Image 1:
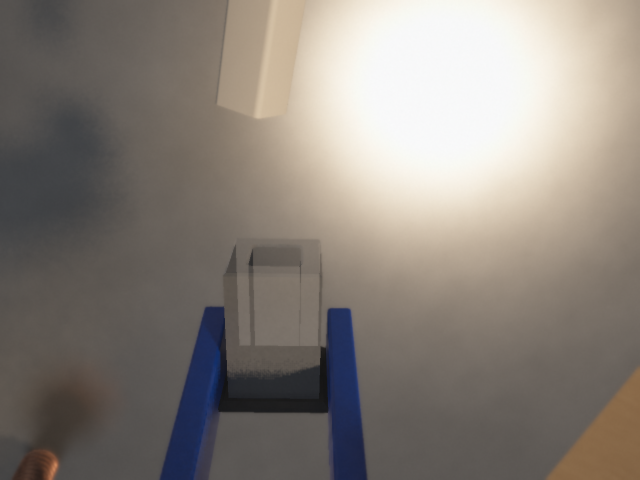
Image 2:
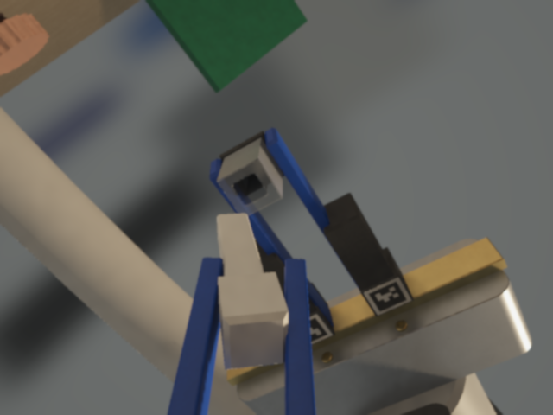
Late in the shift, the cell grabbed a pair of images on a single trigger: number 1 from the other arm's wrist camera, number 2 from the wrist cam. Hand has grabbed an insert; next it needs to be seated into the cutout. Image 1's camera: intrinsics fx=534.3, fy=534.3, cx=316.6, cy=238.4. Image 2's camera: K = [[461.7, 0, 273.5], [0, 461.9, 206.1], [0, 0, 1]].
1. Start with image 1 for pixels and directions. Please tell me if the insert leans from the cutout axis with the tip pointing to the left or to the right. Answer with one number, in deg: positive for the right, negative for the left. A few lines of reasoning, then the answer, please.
Tip at [251, 108]
10 mm back along its center line: [261, 36]
If it were straight, that would be at [249, 35]
The difference has a component of 12.1 px to the right
At about 7.29 px/mm, that's 12.1 / 7.29 = 1.7 mm
Its rear end leans asin(1.7 / 10) = 10° that way, so its tip points to the left
Final answer: -10
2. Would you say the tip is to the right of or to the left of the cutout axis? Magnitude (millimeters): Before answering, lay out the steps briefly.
Tip at [251, 108], cutout at [275, 254]
Gap along the axis ≈ 22.9 mm
Pushed straight in, it lands at [254, 253]
Its miss has a component of 20.8 px to the left
Scale that way ≈ 6.24 px/mm
Offset = 20.8 / 6.24 = 3.3 mm
Final answer: Left, 3.3 mm
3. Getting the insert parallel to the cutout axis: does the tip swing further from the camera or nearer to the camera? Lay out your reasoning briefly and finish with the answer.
If it were straight, the insert would be seen about 82° from end-on
It's seen about 77° from end-on
Its rear end leans 82 - 77 = 5° nearer to the camera, so its tip points further from the camera
Final answer: Nearer
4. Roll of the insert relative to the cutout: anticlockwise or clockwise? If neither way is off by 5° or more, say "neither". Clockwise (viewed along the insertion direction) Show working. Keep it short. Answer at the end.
Across its tip, its midline runs from [230, 101] to [273, 116]
Matched to the cutout, that would run from [224, 103] to [278, 113]
So it's rolled about 30° clockwise
Final answer: Clockwise
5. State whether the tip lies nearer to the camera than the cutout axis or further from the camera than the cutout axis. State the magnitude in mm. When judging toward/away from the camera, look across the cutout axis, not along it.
Further, 0.7 mm
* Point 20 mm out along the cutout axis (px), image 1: [274, 129]
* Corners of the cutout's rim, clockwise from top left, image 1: [252, 244], [301, 245], [300, 265], [247, 264]
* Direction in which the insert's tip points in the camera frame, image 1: [-0.19, 0.88, 0.42]
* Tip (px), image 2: [232, 227]
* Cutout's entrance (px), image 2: [249, 189]
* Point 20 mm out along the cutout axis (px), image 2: [245, 218]
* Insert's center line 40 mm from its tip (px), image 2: [251, 320]
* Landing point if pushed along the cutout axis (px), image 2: [239, 193]
